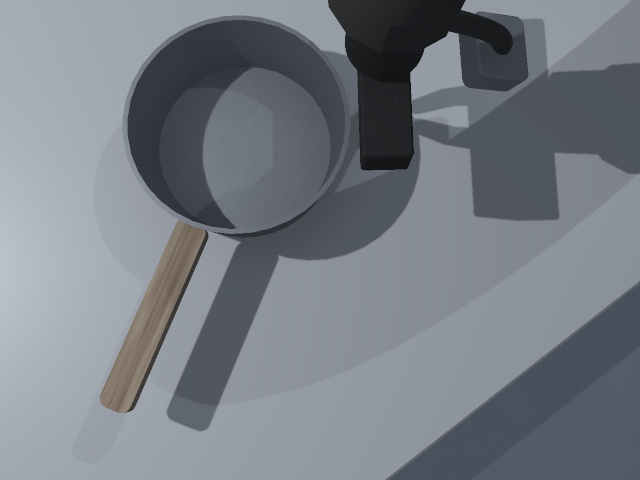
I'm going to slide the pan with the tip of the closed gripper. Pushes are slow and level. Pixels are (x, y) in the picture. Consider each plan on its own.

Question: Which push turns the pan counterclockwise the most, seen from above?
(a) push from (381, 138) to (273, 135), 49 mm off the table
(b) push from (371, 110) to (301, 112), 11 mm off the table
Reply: (b)

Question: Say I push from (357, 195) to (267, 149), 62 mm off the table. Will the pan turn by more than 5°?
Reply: No.

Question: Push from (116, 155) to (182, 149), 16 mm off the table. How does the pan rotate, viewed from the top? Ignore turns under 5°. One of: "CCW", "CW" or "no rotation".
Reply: no rotation

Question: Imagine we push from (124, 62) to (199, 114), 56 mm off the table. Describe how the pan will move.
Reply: It slides along with almost no turn.

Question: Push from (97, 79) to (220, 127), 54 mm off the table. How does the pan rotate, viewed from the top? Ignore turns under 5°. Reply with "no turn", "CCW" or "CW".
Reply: no turn

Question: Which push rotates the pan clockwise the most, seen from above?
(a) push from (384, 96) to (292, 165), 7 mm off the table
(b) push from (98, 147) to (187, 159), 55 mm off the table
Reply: (a)
